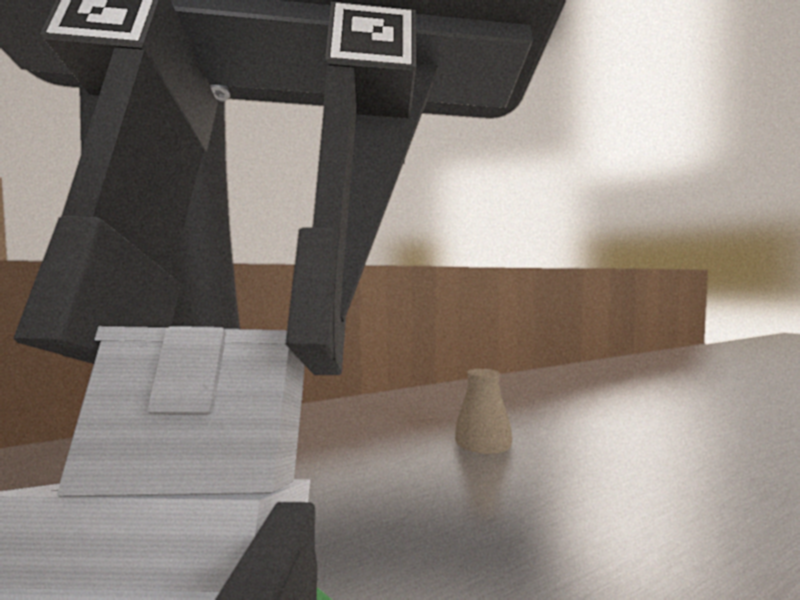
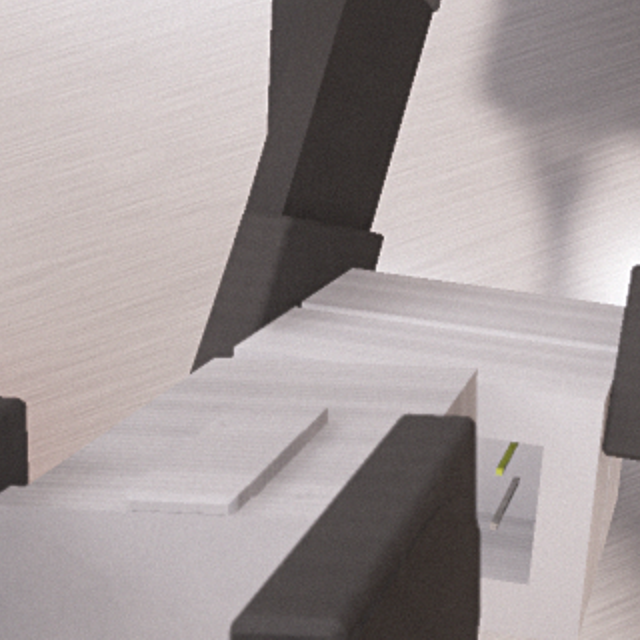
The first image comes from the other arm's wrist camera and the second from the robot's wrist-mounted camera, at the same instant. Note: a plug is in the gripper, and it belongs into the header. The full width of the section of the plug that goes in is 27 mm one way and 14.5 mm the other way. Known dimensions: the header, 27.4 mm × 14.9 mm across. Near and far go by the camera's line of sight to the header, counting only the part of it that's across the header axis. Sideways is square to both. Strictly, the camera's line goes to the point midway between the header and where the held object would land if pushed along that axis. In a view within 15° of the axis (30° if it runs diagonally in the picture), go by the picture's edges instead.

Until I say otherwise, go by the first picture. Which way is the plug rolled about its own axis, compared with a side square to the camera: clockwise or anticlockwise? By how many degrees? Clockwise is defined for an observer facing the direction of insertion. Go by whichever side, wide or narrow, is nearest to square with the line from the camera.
clockwise, 22.5°

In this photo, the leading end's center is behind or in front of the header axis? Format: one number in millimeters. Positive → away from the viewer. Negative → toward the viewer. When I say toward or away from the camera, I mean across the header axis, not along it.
-8.7

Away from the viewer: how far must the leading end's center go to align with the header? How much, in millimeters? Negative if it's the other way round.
+8.7

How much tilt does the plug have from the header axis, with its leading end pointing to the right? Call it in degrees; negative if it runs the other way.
+0.9

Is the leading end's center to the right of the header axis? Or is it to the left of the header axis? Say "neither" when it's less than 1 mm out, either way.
right

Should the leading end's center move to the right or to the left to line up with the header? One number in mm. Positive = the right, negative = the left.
-2.6

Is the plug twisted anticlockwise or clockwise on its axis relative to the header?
anticlockwise

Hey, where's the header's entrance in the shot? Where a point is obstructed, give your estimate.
(173, 486)

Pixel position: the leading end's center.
(191, 489)

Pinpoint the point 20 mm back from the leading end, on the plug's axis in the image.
(215, 356)

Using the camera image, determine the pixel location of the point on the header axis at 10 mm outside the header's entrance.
(186, 422)

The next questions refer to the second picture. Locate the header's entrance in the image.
(405, 496)

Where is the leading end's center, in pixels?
(347, 430)

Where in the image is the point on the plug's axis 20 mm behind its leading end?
(207, 583)

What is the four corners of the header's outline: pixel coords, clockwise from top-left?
(282, 407), (543, 446), (528, 584), (270, 545)

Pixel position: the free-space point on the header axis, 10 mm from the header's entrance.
(353, 570)

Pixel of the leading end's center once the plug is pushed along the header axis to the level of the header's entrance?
(349, 428)

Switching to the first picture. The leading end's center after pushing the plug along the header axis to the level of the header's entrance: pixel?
(191, 491)

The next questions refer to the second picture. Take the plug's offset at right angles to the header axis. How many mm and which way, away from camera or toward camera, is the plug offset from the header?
1.9 mm toward the camera.

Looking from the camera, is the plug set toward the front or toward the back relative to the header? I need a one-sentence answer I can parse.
It is set toward the front.
